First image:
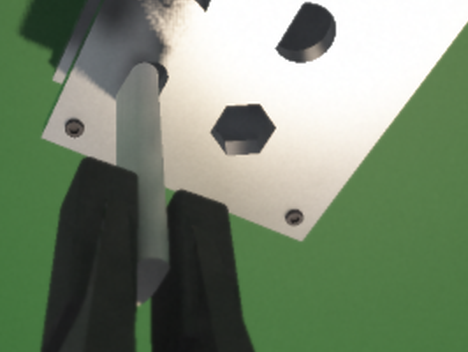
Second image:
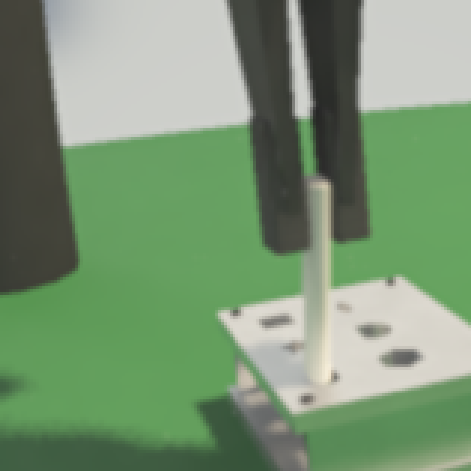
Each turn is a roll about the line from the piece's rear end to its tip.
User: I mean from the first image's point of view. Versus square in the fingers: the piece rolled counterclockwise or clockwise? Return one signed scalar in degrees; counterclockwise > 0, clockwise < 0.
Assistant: -6.3
